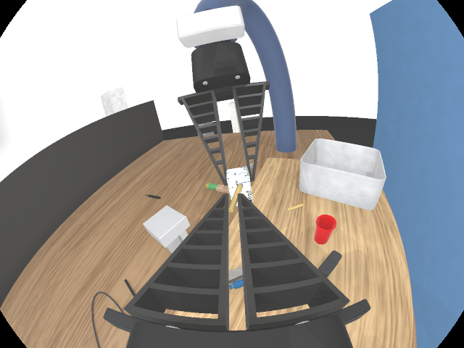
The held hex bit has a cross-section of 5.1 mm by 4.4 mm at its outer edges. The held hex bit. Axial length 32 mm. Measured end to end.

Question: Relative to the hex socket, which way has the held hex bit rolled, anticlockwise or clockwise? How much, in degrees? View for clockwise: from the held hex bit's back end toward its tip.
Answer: Hard to tell from this view: somewhere between 20.0° clockwise and 28.0° anticlockwise. I'd look again from closer, or from another side.

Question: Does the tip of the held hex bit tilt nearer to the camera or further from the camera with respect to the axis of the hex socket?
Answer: Nearer

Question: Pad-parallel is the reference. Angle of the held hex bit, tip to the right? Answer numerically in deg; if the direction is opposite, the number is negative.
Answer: 16.1

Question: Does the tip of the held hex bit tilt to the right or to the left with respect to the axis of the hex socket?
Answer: Right

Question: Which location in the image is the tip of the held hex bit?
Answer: (240, 186)

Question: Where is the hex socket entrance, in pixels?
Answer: (240, 185)

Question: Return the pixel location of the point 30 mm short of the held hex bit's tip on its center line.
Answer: (231, 208)

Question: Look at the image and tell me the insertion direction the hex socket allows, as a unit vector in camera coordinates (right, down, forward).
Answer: [-0.03, -0.42, 0.91]

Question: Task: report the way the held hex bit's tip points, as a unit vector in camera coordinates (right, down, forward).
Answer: [0.26, -0.51, 0.82]

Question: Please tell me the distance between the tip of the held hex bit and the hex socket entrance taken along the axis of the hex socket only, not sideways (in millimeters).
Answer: 0.8 mm

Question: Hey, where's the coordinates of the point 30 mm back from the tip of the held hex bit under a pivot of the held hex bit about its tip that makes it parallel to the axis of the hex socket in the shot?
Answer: (242, 205)

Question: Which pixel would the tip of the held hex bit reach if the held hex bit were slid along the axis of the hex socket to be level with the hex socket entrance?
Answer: (240, 185)
